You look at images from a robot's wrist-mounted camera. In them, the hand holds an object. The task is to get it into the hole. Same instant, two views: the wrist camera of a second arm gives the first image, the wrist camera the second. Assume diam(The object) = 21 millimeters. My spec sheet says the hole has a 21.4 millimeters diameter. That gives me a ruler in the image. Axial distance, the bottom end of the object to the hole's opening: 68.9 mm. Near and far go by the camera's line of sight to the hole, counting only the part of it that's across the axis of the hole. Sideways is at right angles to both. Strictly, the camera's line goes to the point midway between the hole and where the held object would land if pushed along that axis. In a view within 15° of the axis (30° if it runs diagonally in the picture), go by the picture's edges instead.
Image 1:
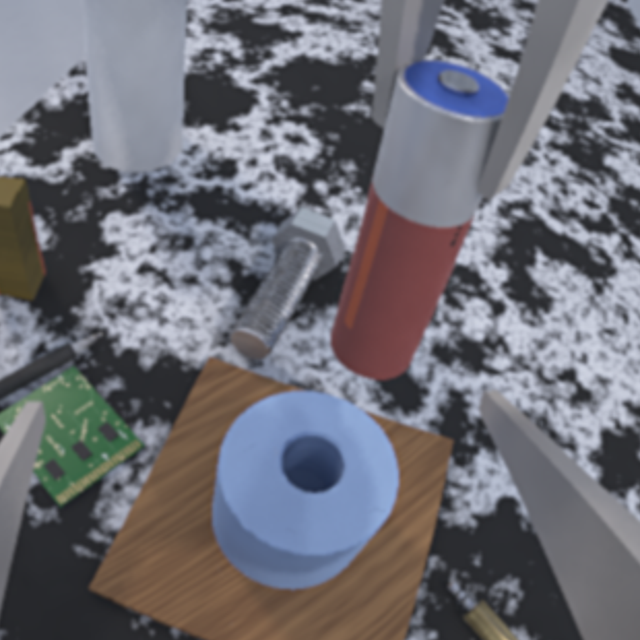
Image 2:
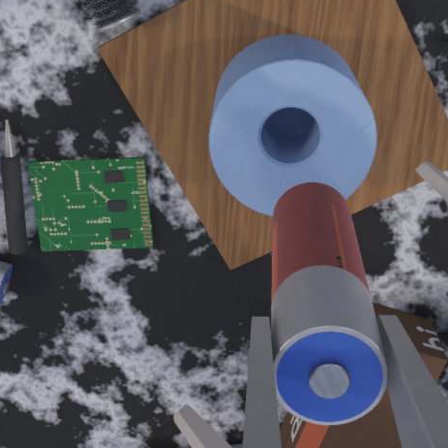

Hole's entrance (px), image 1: [313, 462]
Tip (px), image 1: [371, 345]
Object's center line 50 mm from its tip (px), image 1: [429, 179]
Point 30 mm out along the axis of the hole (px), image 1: [332, 418]
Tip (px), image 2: [311, 218]
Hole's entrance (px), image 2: [290, 136]
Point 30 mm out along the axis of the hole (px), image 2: [295, 167]
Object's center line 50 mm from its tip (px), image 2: [322, 317]
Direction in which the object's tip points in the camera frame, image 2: [0.04, -0.33, 0.94]
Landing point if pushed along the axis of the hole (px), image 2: [296, 135]
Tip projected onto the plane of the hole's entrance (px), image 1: [319, 465]
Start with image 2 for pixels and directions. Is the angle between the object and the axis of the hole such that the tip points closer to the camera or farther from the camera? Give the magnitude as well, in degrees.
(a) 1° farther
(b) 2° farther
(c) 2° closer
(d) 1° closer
b
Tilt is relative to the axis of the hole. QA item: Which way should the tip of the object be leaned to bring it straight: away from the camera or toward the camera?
The tip should be leaned 2° toward the camera.
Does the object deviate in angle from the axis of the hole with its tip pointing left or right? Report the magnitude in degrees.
Right, 2°
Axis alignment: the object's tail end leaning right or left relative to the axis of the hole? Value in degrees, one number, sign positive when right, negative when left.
-2
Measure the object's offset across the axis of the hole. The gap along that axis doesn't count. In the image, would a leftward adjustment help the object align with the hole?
Yes
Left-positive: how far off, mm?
-2.2 mm
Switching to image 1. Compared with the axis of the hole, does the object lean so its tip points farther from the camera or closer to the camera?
Closer
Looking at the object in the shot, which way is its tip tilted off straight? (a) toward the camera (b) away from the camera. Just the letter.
a
